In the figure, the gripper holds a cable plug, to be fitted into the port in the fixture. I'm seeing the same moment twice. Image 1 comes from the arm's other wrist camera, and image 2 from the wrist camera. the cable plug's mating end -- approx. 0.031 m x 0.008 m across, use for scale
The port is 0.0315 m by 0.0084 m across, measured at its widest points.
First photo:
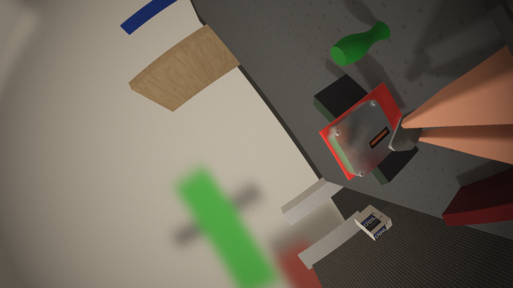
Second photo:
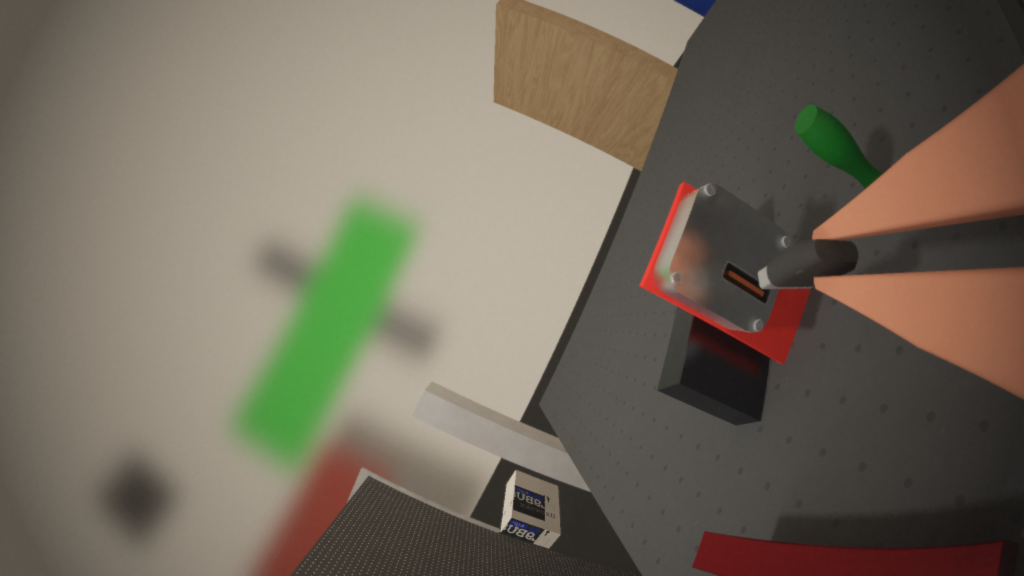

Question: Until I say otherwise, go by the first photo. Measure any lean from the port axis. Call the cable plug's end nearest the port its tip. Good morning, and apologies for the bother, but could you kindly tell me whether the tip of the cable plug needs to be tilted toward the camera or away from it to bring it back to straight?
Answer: Toward
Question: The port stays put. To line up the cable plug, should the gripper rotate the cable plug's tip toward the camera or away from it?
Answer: Rotate the tip 15° toward the camera.
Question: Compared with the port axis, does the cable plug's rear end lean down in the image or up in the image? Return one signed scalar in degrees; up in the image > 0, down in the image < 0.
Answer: 5
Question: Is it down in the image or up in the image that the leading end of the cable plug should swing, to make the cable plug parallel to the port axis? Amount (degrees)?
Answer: 5° up
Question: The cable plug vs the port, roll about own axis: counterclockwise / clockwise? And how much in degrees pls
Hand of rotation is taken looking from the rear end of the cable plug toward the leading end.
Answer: 25° counterclockwise
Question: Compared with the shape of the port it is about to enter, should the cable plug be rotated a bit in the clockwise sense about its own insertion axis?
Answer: Yes
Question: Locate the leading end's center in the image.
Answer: (397, 133)
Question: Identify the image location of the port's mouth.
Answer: (379, 137)
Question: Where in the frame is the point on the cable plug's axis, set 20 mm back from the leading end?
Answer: (407, 130)
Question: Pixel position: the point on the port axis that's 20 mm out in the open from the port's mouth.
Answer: (391, 136)
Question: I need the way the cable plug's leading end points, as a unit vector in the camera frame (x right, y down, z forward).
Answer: [0.27, 0.07, 0.96]
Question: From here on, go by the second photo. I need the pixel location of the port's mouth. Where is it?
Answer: (747, 283)
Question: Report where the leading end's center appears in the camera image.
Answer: (785, 280)
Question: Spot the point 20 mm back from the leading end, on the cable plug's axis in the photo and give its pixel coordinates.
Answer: (812, 265)
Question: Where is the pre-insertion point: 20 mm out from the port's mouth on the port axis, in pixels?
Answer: (771, 282)
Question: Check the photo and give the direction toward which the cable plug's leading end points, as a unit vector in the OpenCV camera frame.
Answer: [0.07, 0.27, 0.96]
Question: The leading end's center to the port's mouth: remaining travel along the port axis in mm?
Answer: 28.5 mm
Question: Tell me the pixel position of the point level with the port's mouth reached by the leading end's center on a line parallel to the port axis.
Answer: (750, 281)
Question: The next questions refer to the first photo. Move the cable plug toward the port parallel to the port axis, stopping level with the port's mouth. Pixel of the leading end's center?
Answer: (379, 135)
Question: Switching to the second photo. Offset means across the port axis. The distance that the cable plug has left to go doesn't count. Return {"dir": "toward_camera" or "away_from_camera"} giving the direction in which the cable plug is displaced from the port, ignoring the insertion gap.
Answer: {"dir": "away_from_camera"}
